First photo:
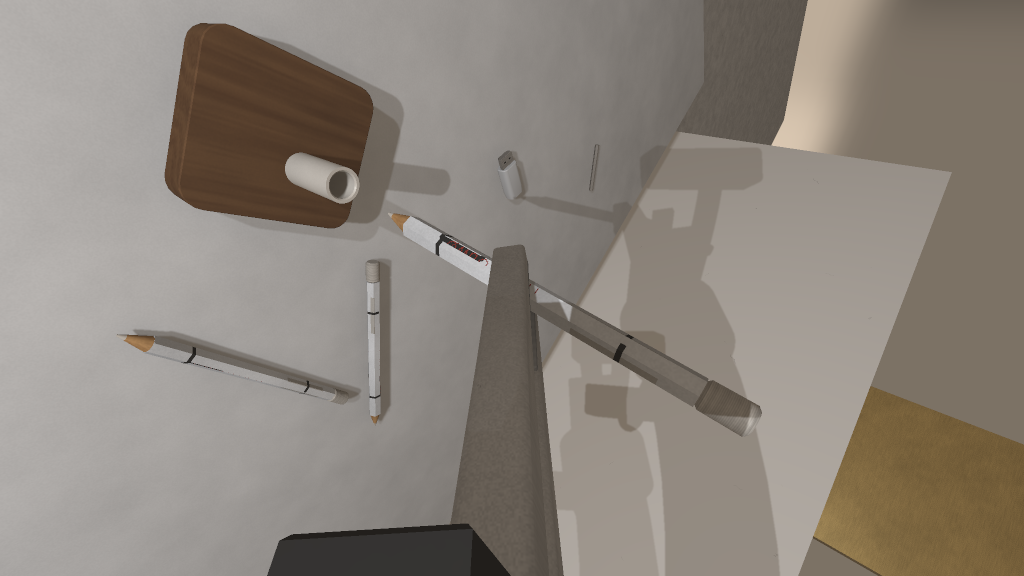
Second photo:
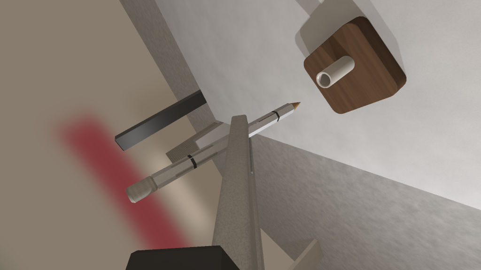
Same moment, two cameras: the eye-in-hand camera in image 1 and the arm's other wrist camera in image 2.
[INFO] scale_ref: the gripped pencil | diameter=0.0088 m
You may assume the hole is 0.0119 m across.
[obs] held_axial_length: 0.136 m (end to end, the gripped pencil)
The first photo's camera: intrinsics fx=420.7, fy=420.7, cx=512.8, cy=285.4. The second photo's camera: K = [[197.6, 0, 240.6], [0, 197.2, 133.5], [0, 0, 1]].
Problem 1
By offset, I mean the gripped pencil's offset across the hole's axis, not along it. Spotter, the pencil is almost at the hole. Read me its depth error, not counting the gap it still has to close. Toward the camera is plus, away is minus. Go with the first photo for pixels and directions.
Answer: +3 mm

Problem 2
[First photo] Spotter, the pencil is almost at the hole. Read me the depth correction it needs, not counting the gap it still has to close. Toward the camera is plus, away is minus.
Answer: -3 mm

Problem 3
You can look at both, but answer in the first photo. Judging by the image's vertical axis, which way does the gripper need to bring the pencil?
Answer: Up

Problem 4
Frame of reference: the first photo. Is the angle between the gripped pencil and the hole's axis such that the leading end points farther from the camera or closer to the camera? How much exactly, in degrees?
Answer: Closer, 7.0°

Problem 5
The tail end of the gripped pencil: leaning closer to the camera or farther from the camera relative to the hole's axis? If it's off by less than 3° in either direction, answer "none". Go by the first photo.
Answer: Farther

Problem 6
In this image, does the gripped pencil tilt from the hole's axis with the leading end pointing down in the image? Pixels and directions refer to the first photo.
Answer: No
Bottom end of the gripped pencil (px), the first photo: x=388, y=213
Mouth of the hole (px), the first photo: x=343, y=185
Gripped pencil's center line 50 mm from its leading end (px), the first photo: x=488, y=270
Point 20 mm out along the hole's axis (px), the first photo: x=370, y=195
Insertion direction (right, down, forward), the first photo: [-0.77, -0.34, 0.54]
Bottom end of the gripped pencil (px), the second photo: x=300, y=102
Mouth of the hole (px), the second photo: x=323, y=80
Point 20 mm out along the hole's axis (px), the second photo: x=309, y=90
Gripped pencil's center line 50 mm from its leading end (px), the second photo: x=254, y=127
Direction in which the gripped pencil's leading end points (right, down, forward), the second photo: [0.78, -0.43, 0.46]
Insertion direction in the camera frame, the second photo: [0.76, -0.54, 0.35]
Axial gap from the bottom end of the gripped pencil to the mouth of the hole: 38 mm
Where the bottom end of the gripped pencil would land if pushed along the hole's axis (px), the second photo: x=328, y=81
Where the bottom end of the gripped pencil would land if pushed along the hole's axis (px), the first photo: x=334, y=191
